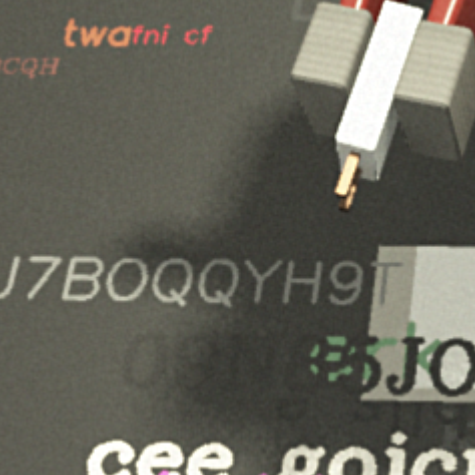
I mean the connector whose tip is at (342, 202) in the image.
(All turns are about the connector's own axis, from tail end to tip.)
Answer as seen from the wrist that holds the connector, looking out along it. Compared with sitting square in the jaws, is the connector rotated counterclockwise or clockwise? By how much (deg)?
8° counterclockwise
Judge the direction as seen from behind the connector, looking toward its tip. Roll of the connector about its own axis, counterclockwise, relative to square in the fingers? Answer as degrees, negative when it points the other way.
8
